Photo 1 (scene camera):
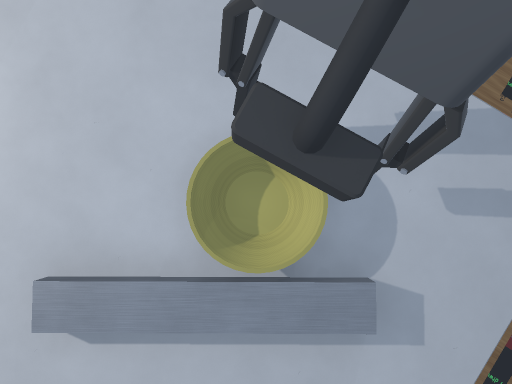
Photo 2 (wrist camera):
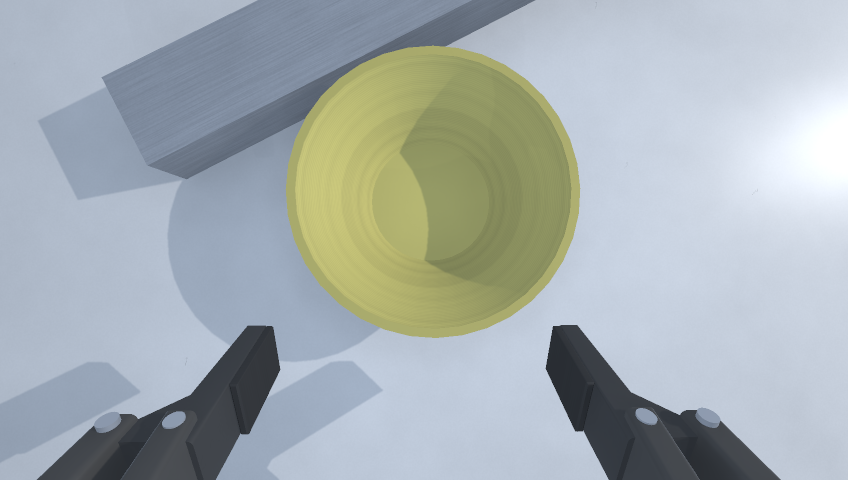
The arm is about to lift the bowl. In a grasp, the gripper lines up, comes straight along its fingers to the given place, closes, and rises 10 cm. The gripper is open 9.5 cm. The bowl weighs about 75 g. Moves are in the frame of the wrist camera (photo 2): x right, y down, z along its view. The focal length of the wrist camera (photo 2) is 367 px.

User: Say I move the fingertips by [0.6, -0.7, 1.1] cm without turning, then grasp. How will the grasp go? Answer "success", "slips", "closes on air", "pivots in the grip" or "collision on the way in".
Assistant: slips

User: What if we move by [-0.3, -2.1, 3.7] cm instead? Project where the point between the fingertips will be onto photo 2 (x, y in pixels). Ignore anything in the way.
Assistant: [409, 276]

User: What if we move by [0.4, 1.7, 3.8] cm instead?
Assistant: [424, 359]

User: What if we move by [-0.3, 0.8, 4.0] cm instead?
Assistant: [409, 340]
